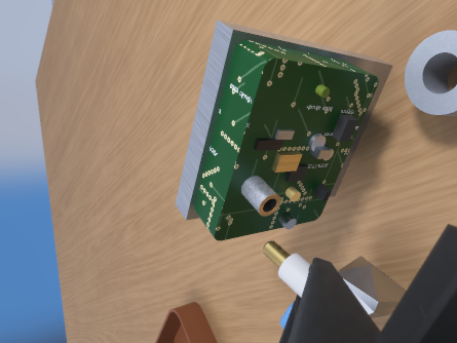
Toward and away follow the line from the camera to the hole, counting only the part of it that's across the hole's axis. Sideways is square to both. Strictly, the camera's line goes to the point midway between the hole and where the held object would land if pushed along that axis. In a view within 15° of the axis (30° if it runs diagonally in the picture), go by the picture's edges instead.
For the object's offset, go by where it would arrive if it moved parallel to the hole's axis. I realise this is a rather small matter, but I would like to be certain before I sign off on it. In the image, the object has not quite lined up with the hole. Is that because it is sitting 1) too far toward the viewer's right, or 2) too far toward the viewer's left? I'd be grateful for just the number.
2
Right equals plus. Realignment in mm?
9.8 mm
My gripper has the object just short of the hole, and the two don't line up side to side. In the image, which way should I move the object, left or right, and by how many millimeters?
Right, 9.8 mm
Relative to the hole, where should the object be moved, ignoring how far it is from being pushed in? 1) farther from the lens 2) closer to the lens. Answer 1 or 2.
2
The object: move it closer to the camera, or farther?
Closer
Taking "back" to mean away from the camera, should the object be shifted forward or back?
forward
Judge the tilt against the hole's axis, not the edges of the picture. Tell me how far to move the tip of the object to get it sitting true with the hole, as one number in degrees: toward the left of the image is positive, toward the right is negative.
-7°
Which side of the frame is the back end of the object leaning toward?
Right
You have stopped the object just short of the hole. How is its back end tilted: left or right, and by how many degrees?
Right, 7°
